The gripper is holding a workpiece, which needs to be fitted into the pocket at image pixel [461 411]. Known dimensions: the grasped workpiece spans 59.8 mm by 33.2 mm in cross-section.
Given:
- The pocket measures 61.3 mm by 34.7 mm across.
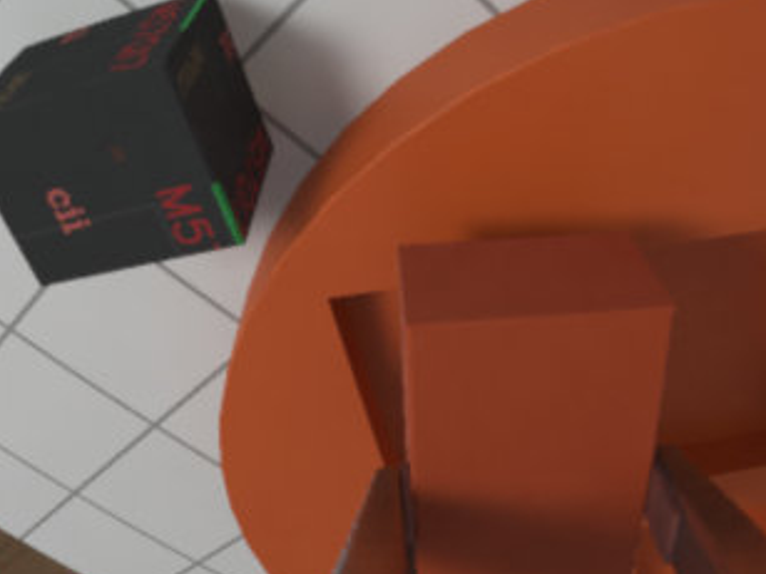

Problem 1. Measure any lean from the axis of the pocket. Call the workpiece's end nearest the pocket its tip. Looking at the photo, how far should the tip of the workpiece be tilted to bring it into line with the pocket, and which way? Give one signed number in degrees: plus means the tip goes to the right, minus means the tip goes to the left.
5.3°

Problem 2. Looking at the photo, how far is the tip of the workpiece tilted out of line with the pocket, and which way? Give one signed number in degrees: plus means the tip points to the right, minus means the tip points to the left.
-5.3°

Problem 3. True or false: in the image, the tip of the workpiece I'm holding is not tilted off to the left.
False

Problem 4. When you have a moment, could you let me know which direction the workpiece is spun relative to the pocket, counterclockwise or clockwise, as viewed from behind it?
Clockwise

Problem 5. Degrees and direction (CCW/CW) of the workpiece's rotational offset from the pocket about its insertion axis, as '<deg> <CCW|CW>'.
9.9 CW

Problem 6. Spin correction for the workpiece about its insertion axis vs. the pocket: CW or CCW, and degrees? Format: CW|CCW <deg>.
CCW 9.9

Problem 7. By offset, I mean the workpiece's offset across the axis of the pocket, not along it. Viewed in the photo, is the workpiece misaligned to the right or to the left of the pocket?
Right

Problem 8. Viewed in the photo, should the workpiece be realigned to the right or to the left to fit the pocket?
Left

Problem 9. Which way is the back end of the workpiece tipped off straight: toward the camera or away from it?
The back end is tipped toward the camera.

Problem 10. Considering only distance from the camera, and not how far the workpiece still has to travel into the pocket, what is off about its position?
It is too close to the camera
